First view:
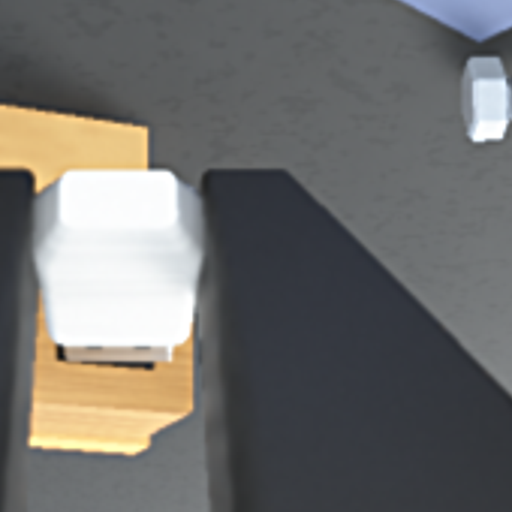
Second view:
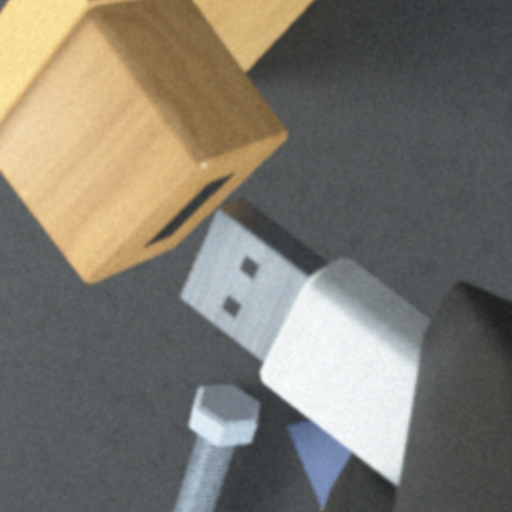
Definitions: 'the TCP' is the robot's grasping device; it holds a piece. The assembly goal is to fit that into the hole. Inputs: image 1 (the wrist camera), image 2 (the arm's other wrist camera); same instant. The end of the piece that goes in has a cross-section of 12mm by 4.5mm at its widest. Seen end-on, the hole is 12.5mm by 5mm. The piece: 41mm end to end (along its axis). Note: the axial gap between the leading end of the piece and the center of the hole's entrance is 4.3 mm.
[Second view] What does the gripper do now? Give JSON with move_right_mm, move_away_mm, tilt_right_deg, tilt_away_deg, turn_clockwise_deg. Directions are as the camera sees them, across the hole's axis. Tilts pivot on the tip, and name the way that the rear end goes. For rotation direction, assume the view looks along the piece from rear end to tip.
{"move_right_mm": 0.5, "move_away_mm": 0.6, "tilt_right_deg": -16, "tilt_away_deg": 12, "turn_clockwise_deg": 0}
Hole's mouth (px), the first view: [106, 345]
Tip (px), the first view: [118, 342]
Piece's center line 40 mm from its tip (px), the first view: [118, 205]
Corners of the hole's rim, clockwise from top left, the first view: [56, 320], [155, 330], [155, 370], [55, 361]
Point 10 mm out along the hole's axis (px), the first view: [135, 323]
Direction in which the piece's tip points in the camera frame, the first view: [-0.01, 0.34, 0.94]
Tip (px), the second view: [209, 247]
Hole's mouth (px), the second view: [188, 211]
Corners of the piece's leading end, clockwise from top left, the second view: [216, 206], [241, 194], [203, 284], [178, 297]
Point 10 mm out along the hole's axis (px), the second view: [247, 290]
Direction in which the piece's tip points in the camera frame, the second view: [-0.79, -0.61, 0.06]
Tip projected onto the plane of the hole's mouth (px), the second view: [184, 212]
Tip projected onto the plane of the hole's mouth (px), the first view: [106, 351]
